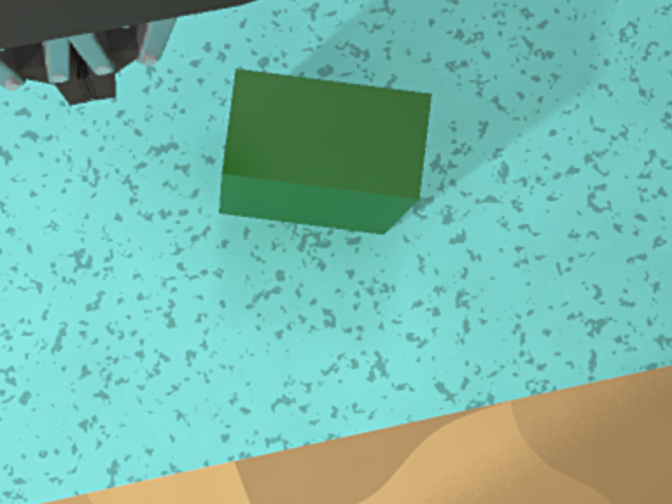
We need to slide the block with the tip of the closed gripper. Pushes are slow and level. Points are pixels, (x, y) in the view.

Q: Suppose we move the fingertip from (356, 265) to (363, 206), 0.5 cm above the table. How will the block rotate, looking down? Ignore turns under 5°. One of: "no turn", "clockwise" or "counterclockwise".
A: counterclockwise
